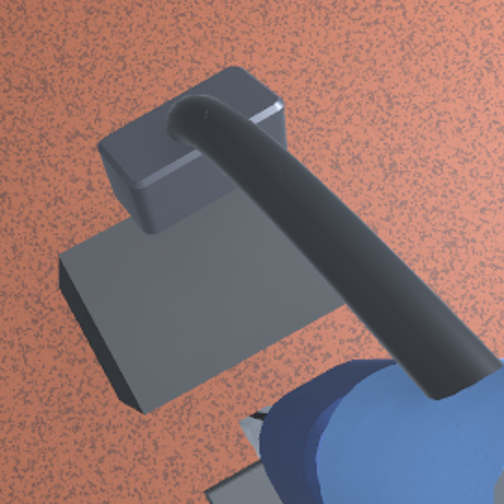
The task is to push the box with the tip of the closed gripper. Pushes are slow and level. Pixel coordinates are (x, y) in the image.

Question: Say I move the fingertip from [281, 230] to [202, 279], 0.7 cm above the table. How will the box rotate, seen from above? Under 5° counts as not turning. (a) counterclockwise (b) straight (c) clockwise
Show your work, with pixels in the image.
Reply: In the image, it goes mostly left.
The center of mass is at [179, 293]. Projected to the push's height, it's at [164, 302].
The push's line passes through the center of mass.
Pushing left, through the center of mass, slides it with almost no turn.
Answer: b
